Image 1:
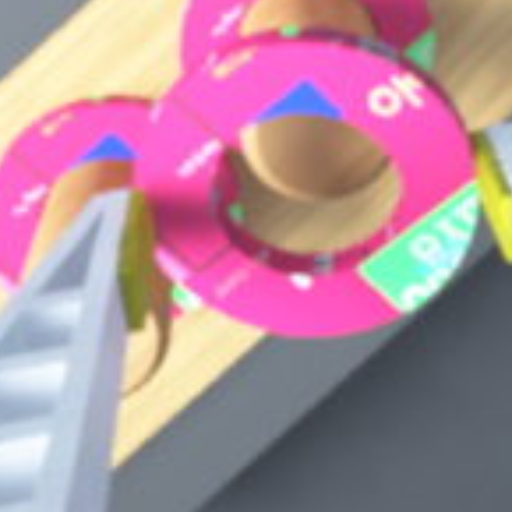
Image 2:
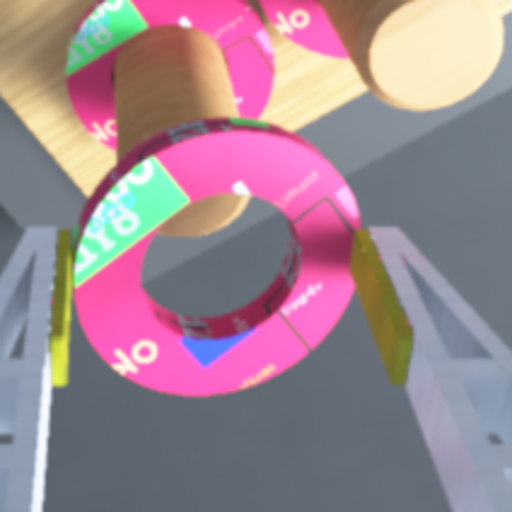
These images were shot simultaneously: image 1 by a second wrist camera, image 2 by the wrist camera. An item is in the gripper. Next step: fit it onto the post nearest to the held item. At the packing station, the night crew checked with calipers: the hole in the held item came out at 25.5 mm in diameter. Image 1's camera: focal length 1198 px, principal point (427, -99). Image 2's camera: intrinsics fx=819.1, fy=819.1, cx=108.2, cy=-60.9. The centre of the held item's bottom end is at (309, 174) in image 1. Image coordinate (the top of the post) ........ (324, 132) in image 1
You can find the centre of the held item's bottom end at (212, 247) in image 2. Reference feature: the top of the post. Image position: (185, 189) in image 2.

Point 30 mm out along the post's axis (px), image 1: (342, 229)
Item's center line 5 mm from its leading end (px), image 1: (306, 195)
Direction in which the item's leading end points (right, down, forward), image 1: [0.00, -0.35, 0.94]
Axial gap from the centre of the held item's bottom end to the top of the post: 13.9 mm
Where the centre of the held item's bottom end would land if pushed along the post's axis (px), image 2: (202, 190)
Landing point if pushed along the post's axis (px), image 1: (303, 133)
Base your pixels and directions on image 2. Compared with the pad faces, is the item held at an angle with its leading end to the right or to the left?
Left
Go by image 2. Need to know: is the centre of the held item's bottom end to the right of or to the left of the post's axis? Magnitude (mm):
2.9 mm right
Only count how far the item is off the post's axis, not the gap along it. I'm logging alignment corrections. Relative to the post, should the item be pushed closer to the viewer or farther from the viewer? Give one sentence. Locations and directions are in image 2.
It should be pushed closer to the viewer.
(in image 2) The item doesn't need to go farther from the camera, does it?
No, it doesn't.
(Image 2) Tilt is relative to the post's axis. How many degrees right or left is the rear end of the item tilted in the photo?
10.7° right.
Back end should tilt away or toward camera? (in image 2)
away
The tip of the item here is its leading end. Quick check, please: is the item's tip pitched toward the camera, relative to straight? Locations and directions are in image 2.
No
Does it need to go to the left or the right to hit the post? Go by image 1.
right
